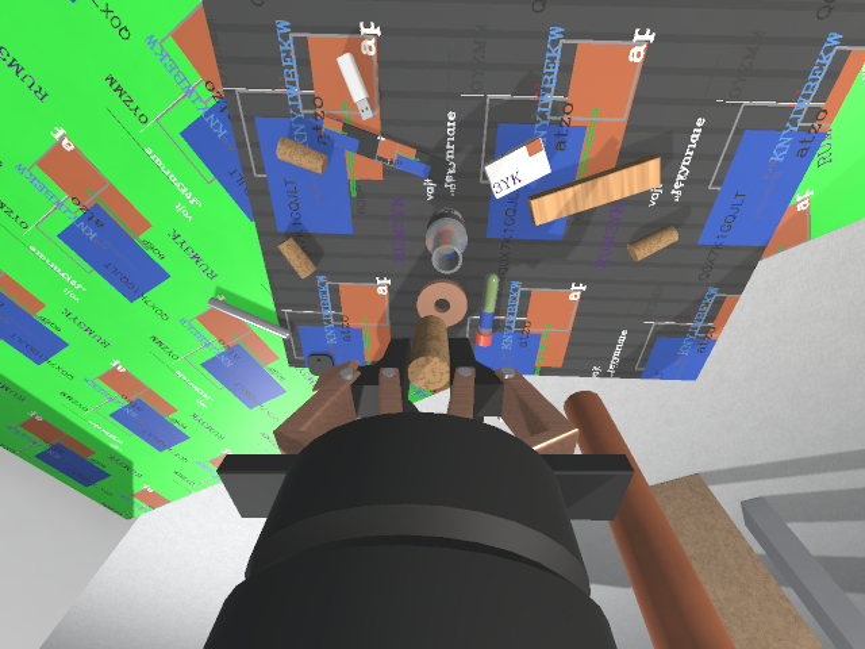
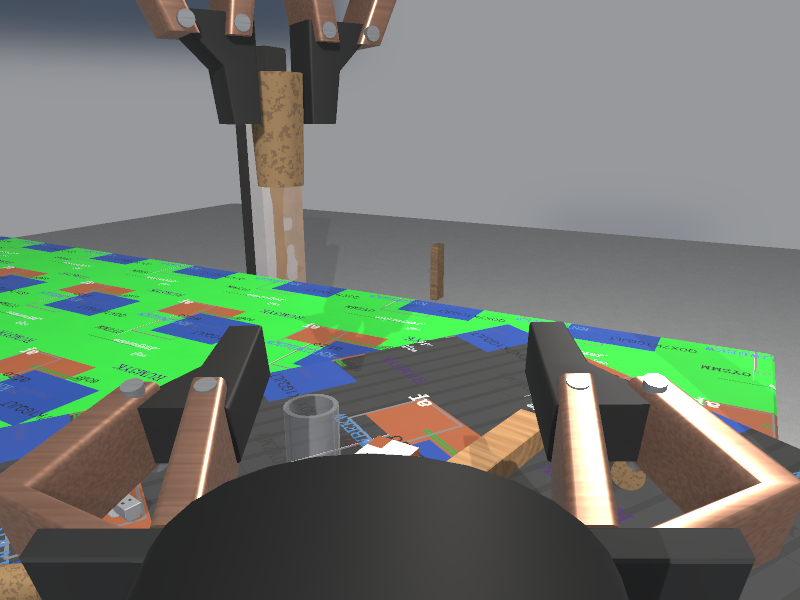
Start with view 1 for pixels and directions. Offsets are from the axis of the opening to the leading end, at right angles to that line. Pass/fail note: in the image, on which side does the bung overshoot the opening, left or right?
Left

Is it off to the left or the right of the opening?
left

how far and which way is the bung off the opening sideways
8.4 mm left

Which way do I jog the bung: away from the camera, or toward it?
toward

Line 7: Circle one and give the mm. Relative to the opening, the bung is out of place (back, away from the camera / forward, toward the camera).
Back, away from the camera, 4.5 mm
